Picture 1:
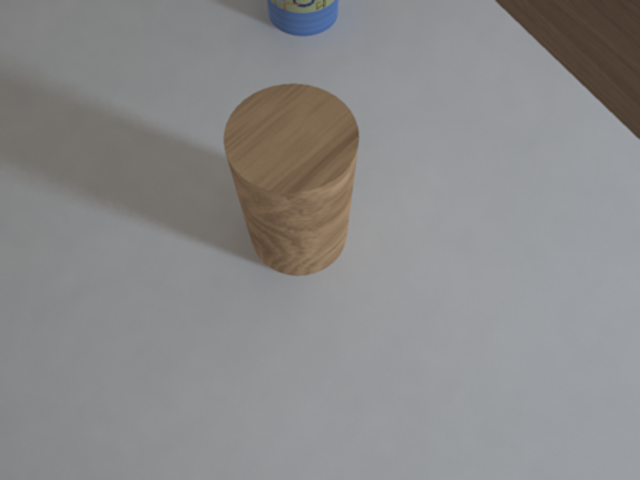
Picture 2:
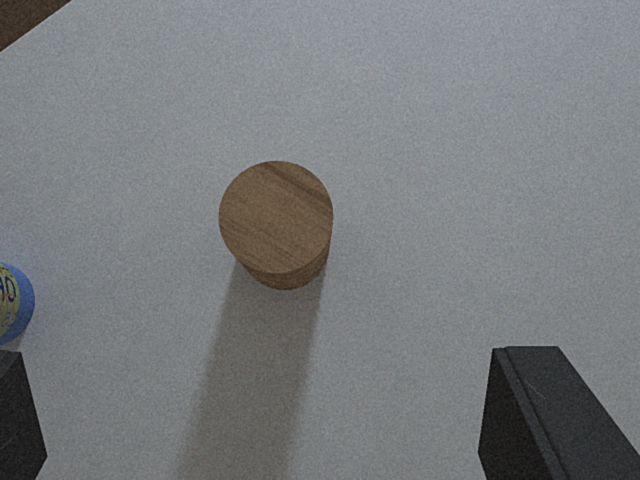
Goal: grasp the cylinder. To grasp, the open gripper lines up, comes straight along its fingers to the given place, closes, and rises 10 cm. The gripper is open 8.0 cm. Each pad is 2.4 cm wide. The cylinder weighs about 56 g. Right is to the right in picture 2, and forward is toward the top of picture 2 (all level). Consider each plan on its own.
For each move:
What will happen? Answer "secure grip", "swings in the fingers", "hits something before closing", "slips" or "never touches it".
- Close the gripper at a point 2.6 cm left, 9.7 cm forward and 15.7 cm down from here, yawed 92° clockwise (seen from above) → hits something before closing
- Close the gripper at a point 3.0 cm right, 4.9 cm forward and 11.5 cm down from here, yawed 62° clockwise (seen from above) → hits something before closing
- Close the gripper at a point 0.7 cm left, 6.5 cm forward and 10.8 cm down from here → secure grip
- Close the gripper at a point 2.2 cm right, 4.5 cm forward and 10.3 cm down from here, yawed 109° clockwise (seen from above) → slips
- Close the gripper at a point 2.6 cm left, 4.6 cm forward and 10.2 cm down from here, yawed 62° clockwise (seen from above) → never touches it
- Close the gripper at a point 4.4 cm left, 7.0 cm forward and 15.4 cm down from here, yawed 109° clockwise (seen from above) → never touches it
